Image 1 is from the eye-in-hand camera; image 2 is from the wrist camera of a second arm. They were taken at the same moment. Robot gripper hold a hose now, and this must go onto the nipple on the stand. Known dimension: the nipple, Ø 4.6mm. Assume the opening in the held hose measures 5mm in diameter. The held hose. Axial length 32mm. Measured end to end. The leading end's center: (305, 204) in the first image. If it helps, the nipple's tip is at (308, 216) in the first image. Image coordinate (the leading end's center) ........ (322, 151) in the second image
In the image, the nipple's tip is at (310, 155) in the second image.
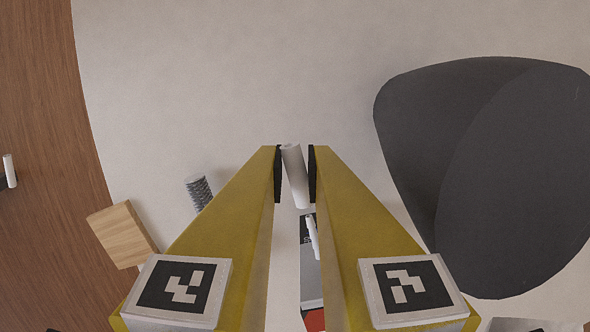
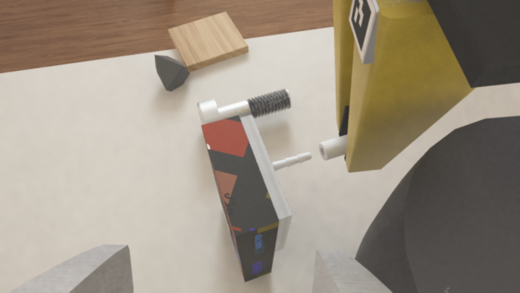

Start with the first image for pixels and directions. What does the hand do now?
It's lined up and straight, so push it straight on.
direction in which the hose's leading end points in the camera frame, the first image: [0.25, 0.91, 0.33]
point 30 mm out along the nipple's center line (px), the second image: (362, 139)
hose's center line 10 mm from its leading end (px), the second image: (340, 146)
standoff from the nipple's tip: 6.8 mm
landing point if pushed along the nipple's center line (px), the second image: (310, 155)
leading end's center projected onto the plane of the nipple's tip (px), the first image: (308, 215)
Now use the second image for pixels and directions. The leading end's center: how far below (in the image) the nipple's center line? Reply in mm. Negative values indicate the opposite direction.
0.0
